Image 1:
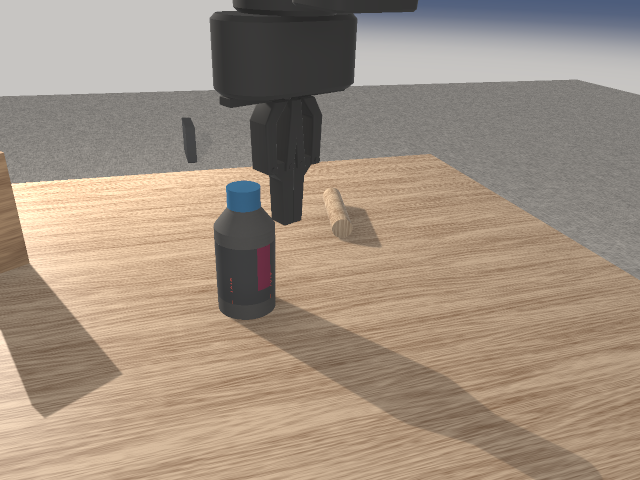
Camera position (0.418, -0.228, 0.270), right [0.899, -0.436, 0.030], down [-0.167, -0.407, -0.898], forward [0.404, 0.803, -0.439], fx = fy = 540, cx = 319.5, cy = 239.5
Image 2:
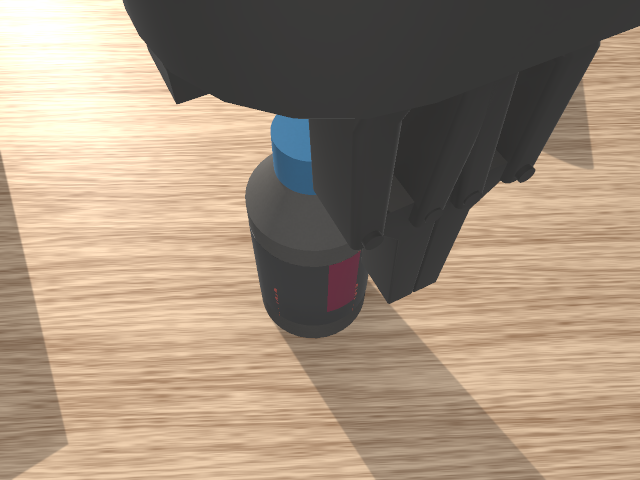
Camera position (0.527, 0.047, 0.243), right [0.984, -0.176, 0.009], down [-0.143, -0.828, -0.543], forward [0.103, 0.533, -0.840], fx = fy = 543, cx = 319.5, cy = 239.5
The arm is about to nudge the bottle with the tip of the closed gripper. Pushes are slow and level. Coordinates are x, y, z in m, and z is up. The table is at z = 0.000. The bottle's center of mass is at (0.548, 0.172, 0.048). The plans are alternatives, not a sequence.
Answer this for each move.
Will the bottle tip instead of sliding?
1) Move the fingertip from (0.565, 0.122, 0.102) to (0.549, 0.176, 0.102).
Yes.
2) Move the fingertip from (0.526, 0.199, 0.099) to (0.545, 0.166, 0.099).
Yes.
